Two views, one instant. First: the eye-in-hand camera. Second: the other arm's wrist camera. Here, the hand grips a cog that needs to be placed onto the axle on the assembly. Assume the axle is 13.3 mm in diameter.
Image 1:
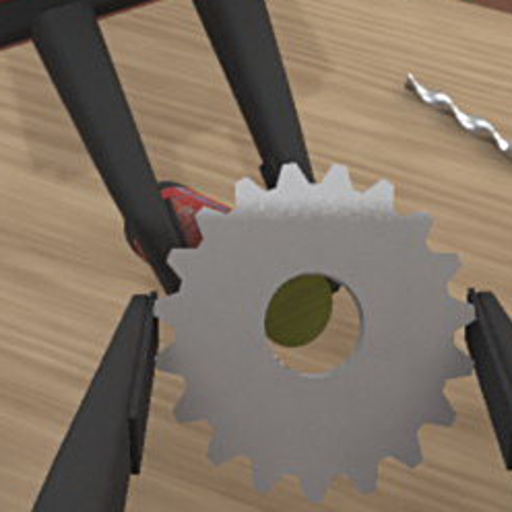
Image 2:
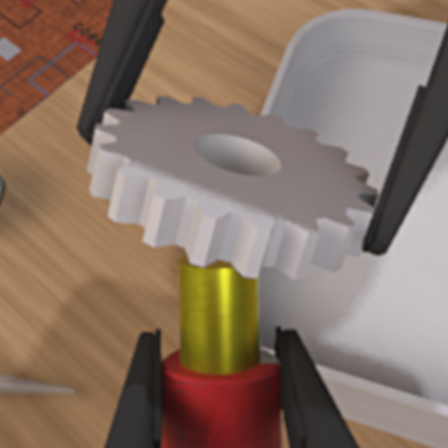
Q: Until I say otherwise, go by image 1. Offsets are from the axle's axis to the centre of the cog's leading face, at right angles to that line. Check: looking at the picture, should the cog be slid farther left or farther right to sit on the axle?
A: Farther right

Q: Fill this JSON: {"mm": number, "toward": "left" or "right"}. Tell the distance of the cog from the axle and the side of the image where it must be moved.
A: {"mm": 1.6, "toward": "right"}

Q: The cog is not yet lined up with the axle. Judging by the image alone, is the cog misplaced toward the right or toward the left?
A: Toward the left

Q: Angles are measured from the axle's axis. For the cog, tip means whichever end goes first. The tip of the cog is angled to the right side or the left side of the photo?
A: It is angled to the right side.

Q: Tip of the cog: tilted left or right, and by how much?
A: Right by 19.0°

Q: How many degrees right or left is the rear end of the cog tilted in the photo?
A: 19.0° left.

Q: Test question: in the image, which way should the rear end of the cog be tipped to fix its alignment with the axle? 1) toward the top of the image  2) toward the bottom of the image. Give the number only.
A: 2

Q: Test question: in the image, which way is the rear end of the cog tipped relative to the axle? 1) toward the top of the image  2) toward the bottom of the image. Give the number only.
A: 1
